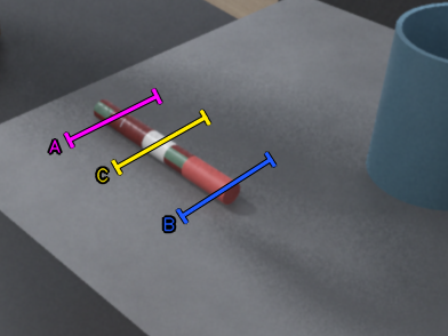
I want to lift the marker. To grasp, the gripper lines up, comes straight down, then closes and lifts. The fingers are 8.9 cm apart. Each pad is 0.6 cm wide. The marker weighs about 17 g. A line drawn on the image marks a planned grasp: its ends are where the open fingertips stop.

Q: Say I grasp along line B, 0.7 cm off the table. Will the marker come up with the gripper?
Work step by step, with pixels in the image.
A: Open fingertips: [182, 216] and [270, 159]
Way in: clear.
The fingers overlap it by 0.9 cm from their tips.
Width at the pads: 1.5 cm
Once gripped, the pads press on it head-on.
Weight: about 17 g
Center of mass: [161, 148], 6.2 cm horizontally from the middle of where it's gripped
The pads can hold that.
Answer: Yes.
